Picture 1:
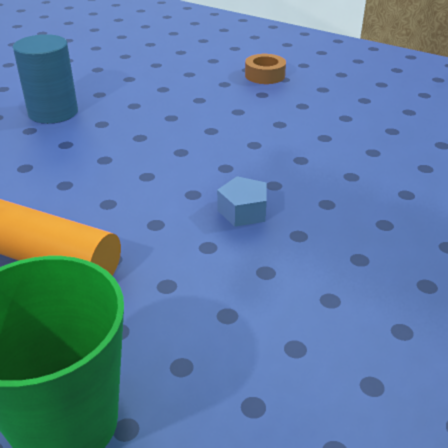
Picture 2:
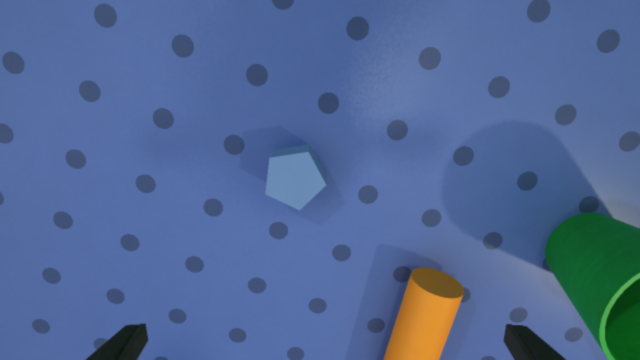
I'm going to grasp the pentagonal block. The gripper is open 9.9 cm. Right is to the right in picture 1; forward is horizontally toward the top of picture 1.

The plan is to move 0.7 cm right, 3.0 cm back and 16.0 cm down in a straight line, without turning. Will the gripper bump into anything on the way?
No
